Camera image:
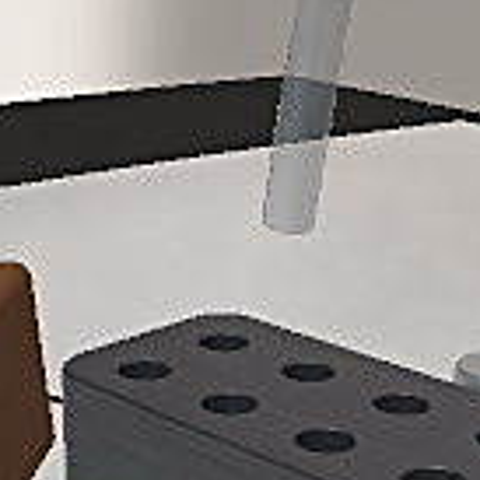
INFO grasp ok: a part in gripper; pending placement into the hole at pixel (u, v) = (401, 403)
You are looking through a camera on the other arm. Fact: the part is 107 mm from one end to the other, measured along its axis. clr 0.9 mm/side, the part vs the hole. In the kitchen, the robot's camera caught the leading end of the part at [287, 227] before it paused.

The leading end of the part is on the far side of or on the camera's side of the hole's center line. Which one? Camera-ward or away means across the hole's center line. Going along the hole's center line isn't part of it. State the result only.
camera's side
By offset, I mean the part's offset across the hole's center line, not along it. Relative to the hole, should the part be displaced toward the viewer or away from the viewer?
Away from the viewer
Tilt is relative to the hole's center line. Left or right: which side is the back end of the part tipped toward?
Right
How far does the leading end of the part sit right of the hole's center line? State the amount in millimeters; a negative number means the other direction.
-28.2
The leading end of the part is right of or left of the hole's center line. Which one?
left
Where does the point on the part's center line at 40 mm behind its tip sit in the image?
[316, 45]
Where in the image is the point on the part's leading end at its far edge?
[289, 220]
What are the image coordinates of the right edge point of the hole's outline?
[429, 405]
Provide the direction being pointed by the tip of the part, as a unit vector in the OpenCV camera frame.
[-0.19, 0.93, 0.32]
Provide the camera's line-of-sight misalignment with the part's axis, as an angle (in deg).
73°
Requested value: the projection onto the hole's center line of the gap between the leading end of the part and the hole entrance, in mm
43.8 mm
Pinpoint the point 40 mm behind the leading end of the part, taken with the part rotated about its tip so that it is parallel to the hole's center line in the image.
[298, 42]
